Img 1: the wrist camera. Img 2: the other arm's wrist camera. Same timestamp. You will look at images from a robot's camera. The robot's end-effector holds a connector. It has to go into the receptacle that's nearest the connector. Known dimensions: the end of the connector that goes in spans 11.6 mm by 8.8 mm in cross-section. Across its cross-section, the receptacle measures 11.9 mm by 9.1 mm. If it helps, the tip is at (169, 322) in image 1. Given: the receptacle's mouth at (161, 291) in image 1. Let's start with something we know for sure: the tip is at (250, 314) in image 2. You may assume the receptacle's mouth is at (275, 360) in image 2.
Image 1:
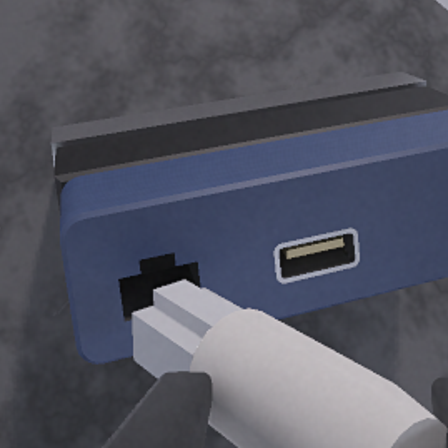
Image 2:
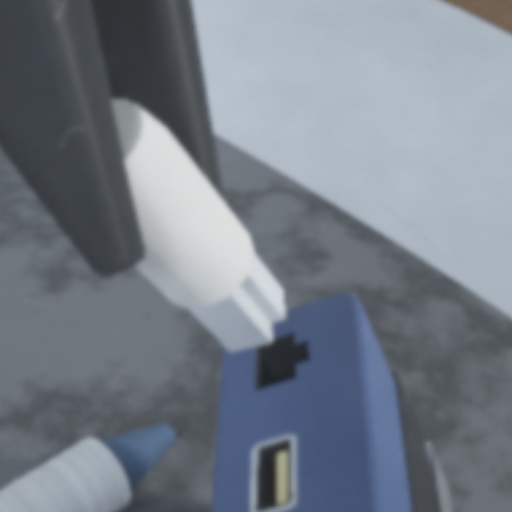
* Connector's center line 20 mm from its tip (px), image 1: (257, 379)
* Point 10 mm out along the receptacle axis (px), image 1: (169, 322)
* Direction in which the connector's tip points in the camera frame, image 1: [-0.66, -0.08, 0.74]
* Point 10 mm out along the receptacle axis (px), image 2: (249, 312)
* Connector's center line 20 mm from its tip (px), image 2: (191, 247)
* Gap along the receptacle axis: 0.010 m
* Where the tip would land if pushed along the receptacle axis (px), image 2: (274, 360)
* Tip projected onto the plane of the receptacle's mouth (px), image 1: (161, 291)
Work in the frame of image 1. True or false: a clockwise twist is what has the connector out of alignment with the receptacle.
True
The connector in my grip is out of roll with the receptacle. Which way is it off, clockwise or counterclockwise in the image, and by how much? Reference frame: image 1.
Clockwise, by 6°.
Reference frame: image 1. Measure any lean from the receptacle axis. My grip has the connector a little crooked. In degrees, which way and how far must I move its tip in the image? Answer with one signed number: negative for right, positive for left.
-24°
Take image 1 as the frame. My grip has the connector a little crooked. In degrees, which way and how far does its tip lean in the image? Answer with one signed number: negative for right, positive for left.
24°
